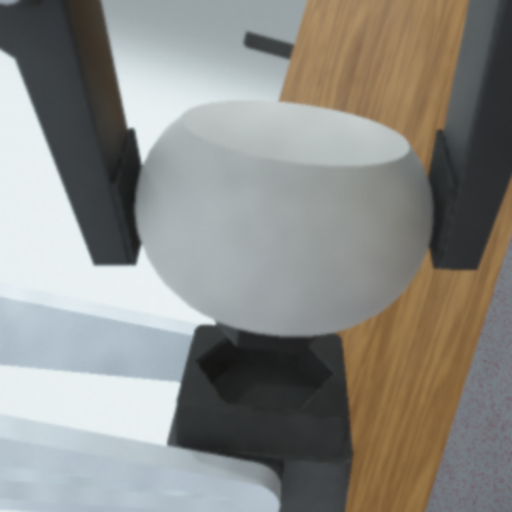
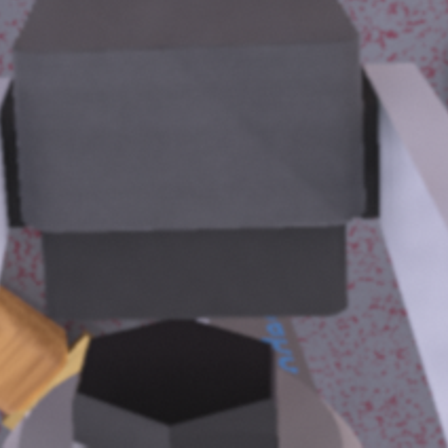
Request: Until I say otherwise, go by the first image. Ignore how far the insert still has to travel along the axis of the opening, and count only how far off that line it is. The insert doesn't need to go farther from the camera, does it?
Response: Yes, it does.
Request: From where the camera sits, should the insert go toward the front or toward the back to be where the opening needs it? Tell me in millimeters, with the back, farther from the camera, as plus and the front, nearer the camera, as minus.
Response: +2.1 mm
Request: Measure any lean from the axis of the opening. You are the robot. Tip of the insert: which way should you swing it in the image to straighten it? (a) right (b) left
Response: a
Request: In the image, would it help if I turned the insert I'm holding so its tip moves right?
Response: Yes
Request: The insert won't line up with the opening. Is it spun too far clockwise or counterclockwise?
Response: It's spun 3.6° too far counterclockwise.
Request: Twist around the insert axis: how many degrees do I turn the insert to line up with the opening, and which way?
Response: 3.6°, clockwise
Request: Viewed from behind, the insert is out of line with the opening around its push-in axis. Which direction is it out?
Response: Counterclockwise
